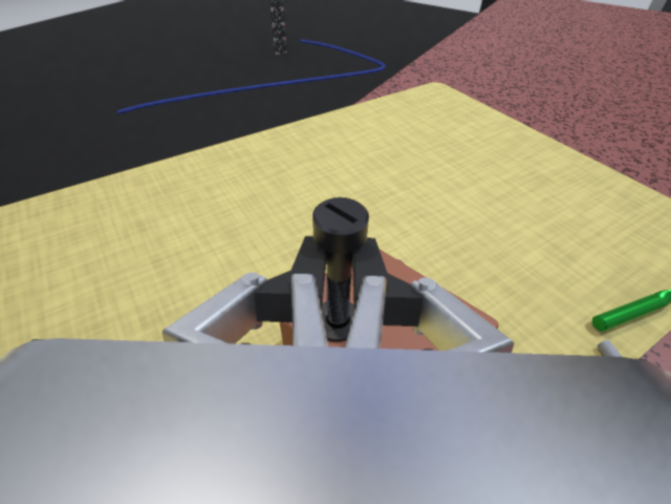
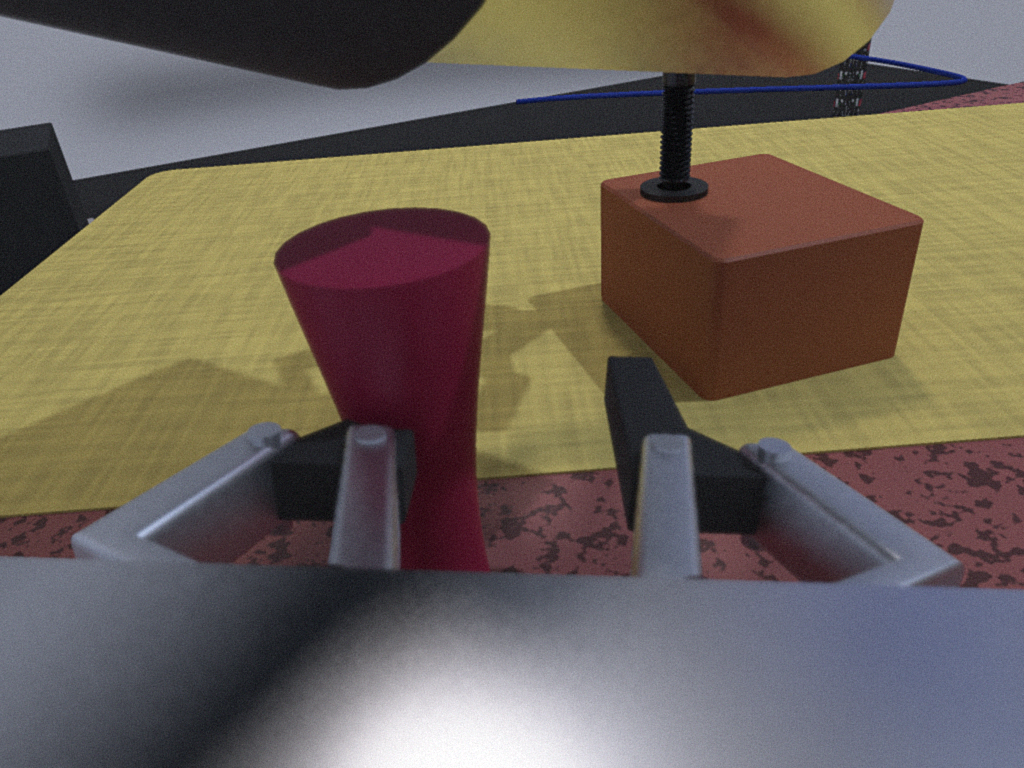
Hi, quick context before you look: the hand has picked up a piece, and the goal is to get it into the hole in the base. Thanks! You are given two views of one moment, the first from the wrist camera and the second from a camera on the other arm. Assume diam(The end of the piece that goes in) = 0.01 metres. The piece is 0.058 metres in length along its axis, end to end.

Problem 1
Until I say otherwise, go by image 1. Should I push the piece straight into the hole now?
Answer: Yes. It's lined up and straight, so guide it straight in.
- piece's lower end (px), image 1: (337, 315)
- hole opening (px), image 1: (337, 318)
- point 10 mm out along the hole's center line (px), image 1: (338, 304)
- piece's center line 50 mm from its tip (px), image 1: (340, 231)
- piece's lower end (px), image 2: (674, 178)
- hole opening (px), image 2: (674, 185)
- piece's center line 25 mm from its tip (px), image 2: (678, 95)
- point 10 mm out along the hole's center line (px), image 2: (675, 154)
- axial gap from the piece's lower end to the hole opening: 2 mm
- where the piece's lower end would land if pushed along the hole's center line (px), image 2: (674, 185)
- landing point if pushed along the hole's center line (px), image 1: (337, 318)
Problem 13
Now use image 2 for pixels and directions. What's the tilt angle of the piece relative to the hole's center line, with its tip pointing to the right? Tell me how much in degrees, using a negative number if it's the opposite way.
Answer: 0
